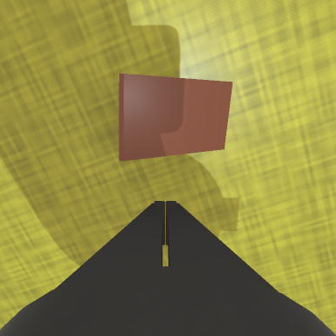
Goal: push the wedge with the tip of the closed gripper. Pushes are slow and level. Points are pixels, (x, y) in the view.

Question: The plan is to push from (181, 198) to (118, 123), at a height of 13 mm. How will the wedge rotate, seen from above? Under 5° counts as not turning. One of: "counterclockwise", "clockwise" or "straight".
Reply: clockwise
